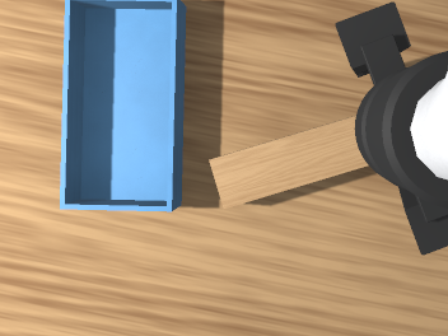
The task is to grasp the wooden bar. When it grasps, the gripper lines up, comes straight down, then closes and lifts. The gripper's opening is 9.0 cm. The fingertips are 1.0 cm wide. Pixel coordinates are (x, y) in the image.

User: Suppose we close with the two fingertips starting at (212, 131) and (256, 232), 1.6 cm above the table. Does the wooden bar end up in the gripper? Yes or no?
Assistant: Yes
